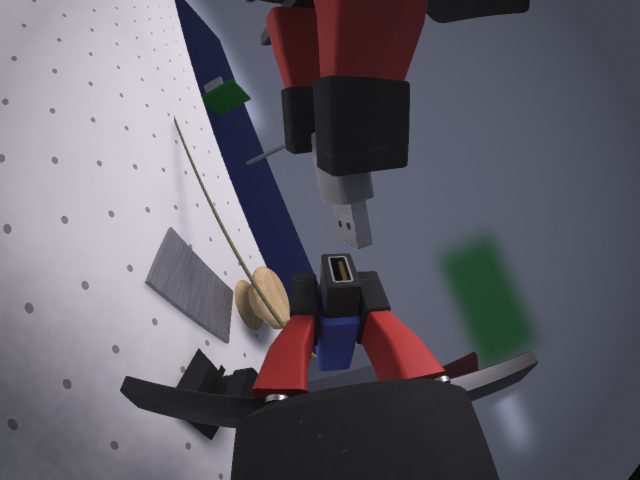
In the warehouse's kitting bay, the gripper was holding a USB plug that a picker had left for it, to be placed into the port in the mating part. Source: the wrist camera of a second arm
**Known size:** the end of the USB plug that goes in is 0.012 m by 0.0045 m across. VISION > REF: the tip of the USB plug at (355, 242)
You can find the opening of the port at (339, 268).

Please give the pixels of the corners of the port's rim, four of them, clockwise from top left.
(329, 257), (344, 257), (351, 280), (335, 281)
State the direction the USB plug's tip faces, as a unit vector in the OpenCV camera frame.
[0.21, 0.95, 0.22]
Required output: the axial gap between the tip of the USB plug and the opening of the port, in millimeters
11.4
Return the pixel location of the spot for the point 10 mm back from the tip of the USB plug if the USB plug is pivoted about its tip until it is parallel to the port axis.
(358, 209)
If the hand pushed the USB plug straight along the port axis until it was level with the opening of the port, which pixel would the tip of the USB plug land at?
(351, 275)
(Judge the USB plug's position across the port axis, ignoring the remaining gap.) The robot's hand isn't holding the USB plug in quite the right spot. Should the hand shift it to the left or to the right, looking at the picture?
It should shift it to the left.
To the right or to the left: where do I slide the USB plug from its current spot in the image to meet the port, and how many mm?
To the left, 3.7 mm
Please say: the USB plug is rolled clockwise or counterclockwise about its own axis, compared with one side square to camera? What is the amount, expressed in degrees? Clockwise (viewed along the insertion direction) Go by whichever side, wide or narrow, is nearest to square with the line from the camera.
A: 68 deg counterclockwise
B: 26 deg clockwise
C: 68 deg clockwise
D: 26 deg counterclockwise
D
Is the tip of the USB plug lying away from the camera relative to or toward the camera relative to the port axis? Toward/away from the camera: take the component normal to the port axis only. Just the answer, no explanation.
Toward
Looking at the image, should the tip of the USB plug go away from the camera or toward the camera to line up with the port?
Away
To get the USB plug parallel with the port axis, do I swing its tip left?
Yes
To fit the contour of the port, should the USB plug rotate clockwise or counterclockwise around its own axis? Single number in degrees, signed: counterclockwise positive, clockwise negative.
-17
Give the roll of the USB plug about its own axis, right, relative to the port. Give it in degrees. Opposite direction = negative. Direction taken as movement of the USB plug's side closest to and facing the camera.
+17
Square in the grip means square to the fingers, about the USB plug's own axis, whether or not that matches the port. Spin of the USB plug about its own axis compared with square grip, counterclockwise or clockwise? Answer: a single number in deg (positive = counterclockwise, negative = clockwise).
+1
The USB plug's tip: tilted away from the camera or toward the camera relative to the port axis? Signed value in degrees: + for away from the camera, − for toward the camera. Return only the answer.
-12
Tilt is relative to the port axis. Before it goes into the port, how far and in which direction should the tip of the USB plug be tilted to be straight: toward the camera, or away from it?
12° away from the camera
